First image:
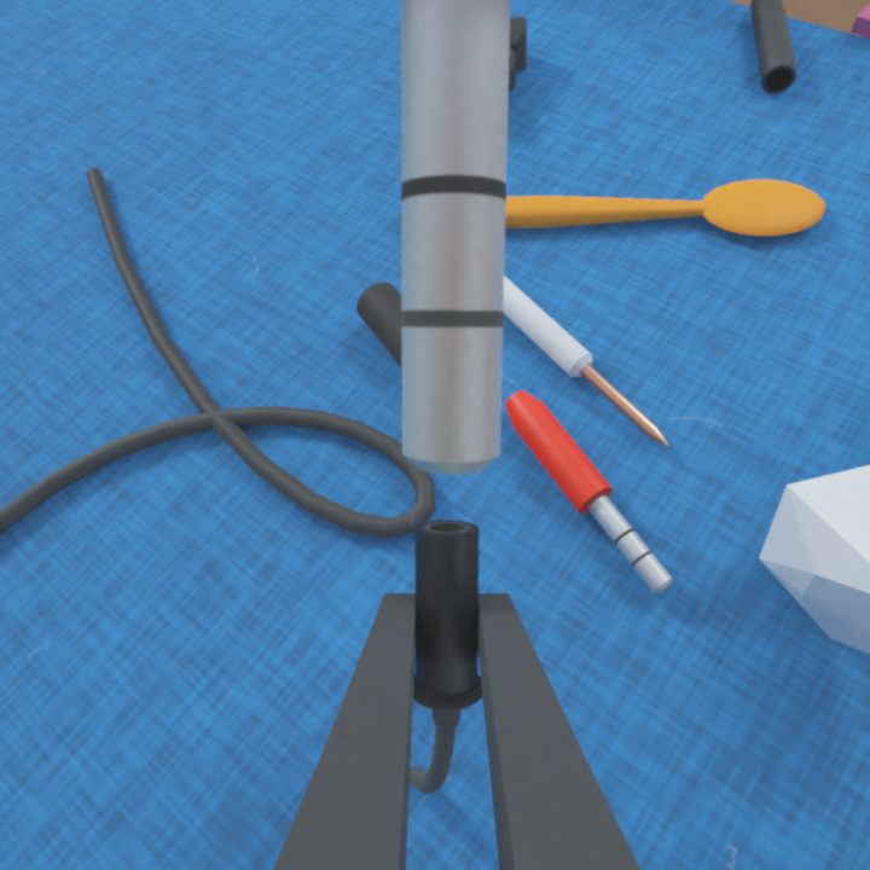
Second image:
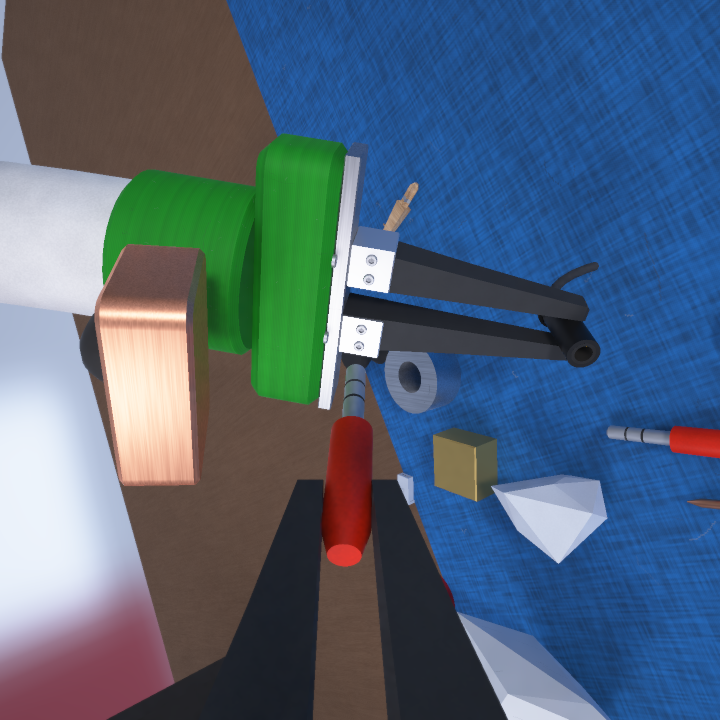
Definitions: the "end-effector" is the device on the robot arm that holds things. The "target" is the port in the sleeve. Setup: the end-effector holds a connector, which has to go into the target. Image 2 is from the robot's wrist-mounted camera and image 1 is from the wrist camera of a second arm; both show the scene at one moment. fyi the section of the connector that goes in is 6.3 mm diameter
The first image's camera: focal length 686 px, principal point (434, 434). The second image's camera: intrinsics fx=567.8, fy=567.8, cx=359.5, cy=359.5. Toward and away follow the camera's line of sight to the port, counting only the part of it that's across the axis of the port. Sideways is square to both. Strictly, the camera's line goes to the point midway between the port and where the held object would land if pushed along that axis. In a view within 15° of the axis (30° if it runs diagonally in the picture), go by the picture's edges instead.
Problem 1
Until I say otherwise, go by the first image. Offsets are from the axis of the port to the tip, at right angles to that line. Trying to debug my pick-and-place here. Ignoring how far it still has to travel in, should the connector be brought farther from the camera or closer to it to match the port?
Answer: Farther
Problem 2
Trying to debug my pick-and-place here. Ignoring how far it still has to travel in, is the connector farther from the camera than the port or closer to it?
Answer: Closer
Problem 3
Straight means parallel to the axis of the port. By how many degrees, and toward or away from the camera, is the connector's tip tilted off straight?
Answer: 3.2 degrees, away from the camera.
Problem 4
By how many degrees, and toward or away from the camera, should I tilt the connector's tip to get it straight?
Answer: 3.2 degrees, toward the camera.
